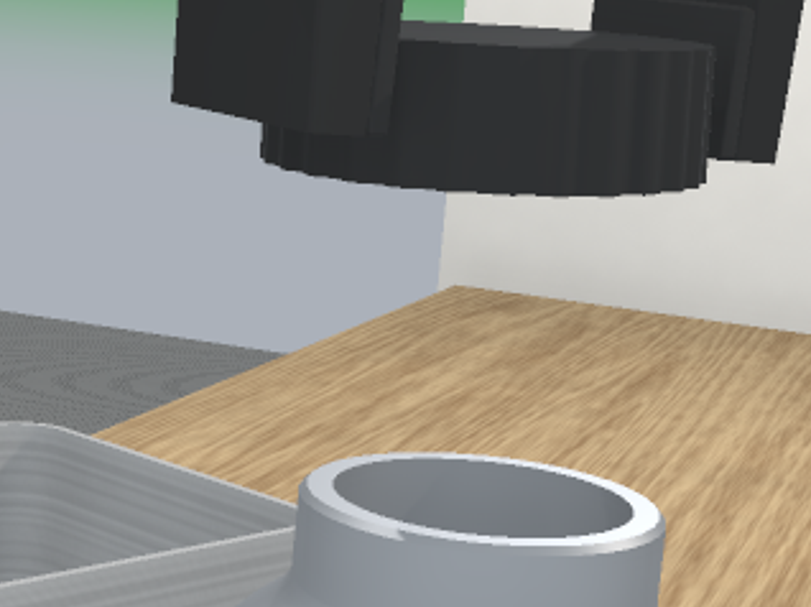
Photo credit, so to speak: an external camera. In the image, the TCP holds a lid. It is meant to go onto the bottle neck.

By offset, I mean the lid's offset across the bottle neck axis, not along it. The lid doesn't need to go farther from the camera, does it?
Yes, it does.
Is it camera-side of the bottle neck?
Yes.
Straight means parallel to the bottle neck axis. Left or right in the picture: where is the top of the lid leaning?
Left
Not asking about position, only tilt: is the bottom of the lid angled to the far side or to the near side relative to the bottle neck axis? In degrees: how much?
far side, 1 degree
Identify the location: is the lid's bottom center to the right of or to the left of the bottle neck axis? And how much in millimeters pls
left, 3.5 mm
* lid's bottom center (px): (483, 167)
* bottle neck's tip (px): (483, 495)
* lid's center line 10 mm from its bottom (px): (488, 72)
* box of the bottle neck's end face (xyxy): [308, 452, 659, 545]
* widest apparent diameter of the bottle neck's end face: 353 px
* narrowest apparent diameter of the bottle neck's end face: 87 px
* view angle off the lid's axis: 84 degrees
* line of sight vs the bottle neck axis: 76 degrees
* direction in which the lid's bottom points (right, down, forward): [-0.06, 0.99, 0.14]
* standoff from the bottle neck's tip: 36.3 mm
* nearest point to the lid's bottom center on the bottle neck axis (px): (516, 166)
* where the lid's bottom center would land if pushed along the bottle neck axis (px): (450, 502)
